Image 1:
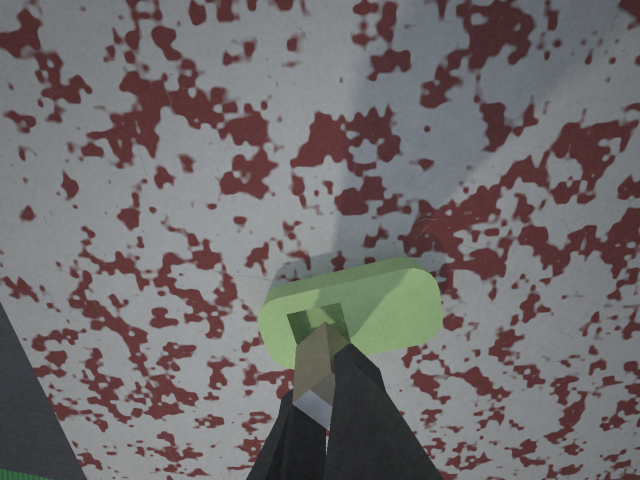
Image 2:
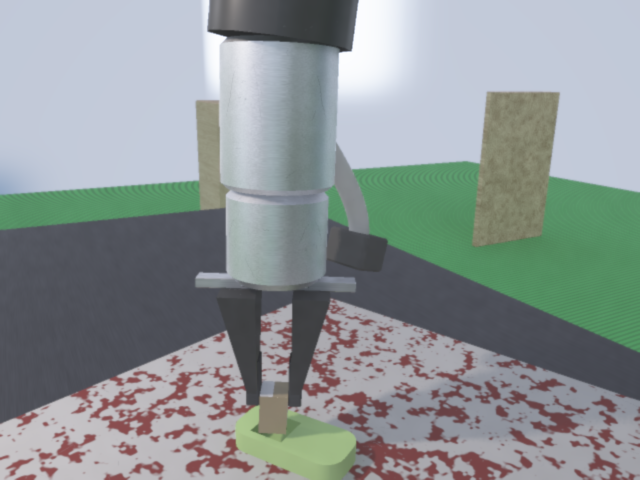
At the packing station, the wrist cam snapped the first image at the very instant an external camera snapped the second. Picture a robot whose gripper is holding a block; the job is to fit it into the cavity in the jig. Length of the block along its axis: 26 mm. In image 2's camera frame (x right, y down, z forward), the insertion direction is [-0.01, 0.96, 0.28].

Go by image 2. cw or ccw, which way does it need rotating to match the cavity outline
cw

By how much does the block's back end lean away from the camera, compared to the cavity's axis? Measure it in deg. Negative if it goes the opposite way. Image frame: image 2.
-2

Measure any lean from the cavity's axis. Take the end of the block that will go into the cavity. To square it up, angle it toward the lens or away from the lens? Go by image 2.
Toward the lens

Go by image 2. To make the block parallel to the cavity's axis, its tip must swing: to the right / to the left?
Right

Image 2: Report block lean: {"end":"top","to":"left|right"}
{"end":"top","to":"right"}

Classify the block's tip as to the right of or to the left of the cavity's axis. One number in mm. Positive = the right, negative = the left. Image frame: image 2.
-1.7

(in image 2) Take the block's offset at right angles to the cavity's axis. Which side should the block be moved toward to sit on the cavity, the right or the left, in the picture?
right

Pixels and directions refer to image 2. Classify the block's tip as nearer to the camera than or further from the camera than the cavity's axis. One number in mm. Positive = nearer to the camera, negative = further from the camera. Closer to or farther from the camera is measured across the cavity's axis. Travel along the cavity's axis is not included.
4.0

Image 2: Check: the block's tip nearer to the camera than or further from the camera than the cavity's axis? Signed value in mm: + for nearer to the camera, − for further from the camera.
4.0
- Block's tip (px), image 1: (324, 345)
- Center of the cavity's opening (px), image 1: (320, 331)
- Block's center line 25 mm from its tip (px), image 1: (330, 400)
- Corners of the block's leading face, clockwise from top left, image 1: (295, 346), (325, 321), (353, 345), (324, 369)
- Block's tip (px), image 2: (273, 424)
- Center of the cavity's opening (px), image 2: (275, 426)
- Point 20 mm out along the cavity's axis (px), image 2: (275, 398)
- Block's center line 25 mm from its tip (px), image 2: (274, 390)
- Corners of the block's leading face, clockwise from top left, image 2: (261, 415), (287, 417), (285, 434), (258, 432)
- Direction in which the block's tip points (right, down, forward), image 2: [-0.07, 0.95, 0.31]
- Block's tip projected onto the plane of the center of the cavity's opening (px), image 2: (273, 430)
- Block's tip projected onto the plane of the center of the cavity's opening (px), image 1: (324, 339)
